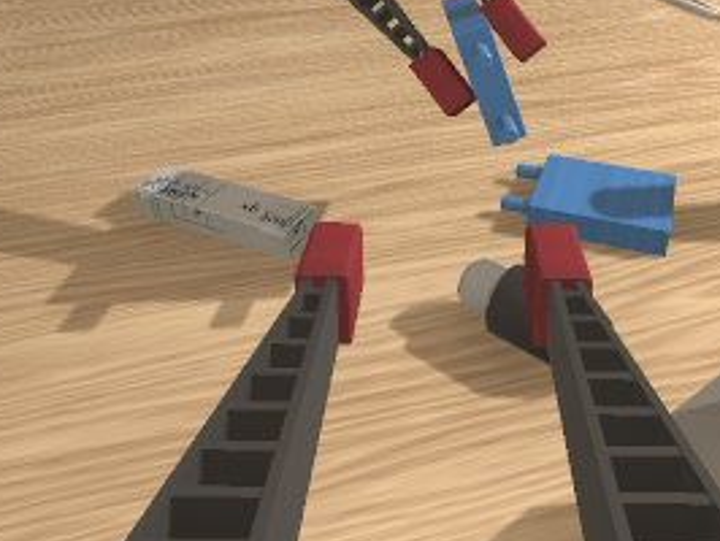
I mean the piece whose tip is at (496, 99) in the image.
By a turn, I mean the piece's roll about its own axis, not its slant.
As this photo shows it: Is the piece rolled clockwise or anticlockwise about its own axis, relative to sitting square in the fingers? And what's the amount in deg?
clockwise, 19°

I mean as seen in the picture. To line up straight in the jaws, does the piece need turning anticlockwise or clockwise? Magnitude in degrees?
anticlockwise, 19°

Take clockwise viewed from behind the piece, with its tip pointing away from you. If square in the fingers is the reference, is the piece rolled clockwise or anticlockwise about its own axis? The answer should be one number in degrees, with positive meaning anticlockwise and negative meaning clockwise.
19
